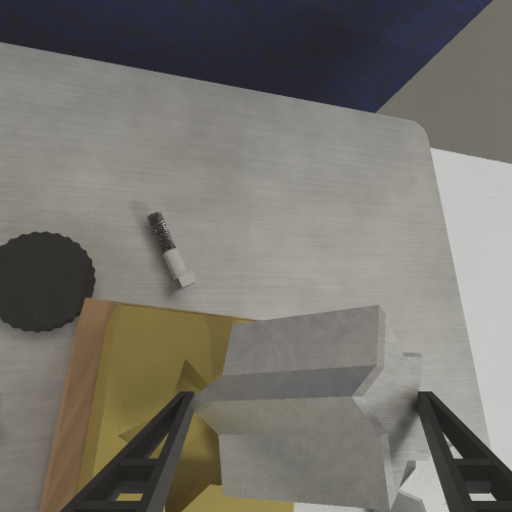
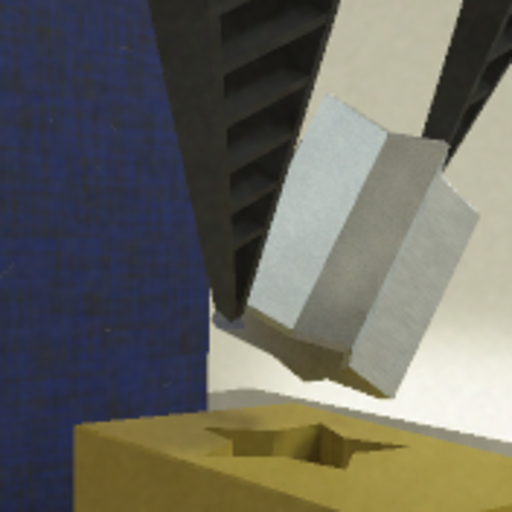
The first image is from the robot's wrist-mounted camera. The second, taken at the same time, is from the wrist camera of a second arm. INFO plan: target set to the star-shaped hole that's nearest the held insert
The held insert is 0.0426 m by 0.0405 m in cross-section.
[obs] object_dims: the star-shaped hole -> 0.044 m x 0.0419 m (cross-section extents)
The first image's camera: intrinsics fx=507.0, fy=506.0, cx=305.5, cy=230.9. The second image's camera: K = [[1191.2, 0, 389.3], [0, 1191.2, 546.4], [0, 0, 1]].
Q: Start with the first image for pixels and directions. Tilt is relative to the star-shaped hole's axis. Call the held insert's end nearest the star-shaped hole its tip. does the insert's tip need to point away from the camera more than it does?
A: yes
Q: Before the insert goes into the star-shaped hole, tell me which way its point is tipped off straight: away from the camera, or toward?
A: Toward
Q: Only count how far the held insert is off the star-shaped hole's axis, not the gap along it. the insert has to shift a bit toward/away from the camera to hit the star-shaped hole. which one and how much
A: toward, 6.7 mm
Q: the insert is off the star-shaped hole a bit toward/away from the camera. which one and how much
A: away, 6.7 mm
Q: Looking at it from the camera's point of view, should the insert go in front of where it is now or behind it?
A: front
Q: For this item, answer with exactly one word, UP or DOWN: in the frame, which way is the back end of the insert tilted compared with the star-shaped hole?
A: DOWN
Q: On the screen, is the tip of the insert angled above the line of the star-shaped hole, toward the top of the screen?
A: Yes
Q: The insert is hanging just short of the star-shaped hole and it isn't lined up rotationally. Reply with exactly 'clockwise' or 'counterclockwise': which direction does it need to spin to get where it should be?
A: clockwise
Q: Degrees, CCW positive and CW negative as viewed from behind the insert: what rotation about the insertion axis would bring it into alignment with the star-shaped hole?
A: -2°
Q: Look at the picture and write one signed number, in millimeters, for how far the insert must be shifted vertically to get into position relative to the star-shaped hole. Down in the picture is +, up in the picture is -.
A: +7.8 mm
